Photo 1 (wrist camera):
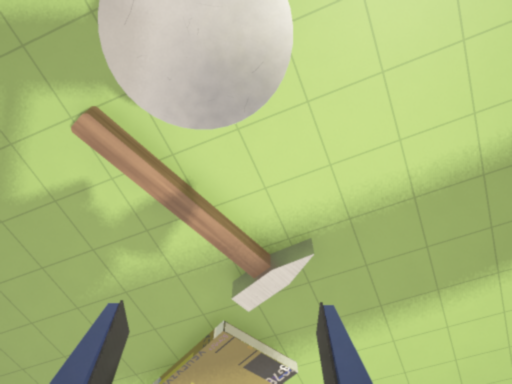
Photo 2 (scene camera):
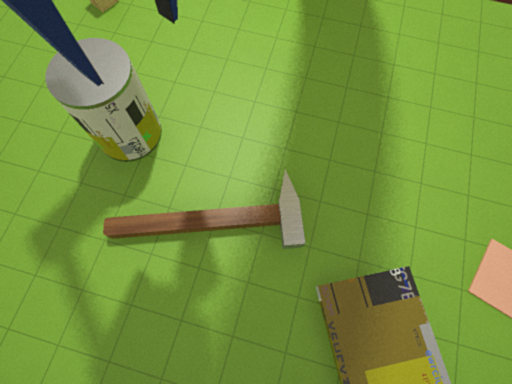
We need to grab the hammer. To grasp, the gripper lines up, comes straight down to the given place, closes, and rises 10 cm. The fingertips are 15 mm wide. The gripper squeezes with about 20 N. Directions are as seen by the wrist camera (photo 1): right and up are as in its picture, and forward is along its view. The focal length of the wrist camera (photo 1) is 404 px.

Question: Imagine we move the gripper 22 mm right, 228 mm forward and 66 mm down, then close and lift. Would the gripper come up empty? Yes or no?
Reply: Yes
